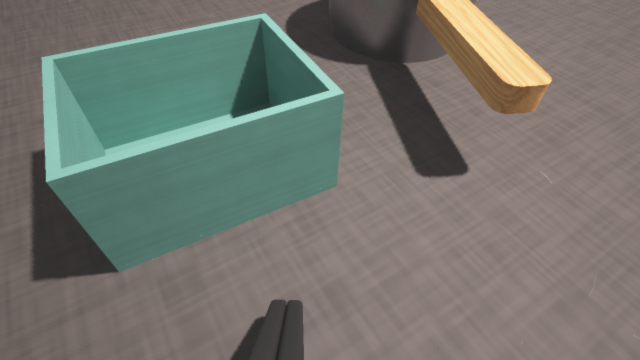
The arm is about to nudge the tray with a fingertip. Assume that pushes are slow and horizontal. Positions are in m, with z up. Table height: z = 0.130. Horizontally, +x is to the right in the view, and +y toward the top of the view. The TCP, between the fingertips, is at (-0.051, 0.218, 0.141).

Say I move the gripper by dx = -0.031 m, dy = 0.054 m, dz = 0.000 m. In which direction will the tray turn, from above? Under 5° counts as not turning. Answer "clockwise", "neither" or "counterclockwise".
neither

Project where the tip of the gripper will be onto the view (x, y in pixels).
(226, 188)

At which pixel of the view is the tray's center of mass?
(203, 136)
